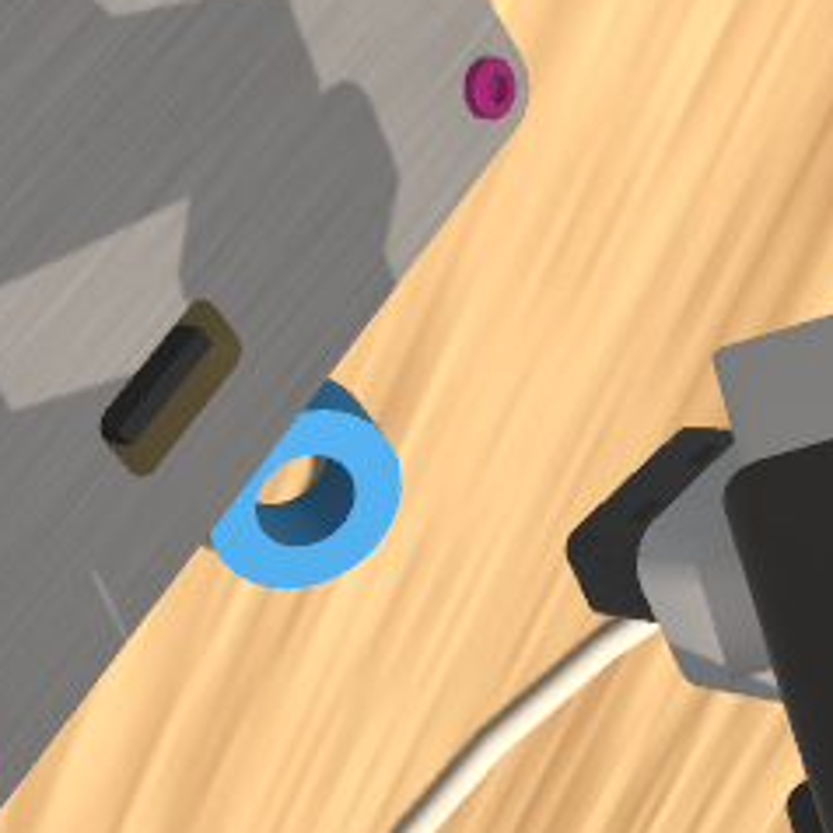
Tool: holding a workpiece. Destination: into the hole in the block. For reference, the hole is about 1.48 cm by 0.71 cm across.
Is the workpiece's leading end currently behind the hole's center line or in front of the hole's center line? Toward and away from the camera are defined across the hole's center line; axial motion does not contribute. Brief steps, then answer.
Leading end at (642, 518), hole at (172, 387)
Gap along the axis ≈ 44.3 mm
Pushed straight in, it lands at (212, 433)
Its miss has a component of 47.3 px away from the viewer
Scale that way ≈ 9.68 px/mm
Offset = 47.3 / 9.68 = 4.9 mm
=> behind
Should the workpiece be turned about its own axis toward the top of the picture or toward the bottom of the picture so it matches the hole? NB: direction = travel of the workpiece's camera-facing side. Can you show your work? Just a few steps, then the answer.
Across its leading end, its midline runs from (624, 478) to (660, 558)
Matched to the hole, that would run from (617, 486) to (666, 550)
So it's rolled about 14° toward the top of the picture
=> down
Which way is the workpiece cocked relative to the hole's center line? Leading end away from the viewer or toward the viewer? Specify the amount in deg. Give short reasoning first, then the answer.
Leading end at (642, 518)
10 mm back along its center line: (762, 531)
If it were straight, that would be at (771, 544)
The difference has a component of 9.7 px toward the viewer
At about 9.46 px/mm, that's 9.7 / 9.46 = 1.0 mm
Its rear end leans asin(1.0 / 10) = 6° that way, so its leading end points away from the viewer
=> 6 degrees away
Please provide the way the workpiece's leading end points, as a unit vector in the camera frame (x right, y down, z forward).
[-0.60, -0.04, 0.80]
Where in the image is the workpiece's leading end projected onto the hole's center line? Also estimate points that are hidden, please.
(603, 462)
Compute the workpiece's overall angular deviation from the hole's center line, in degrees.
7
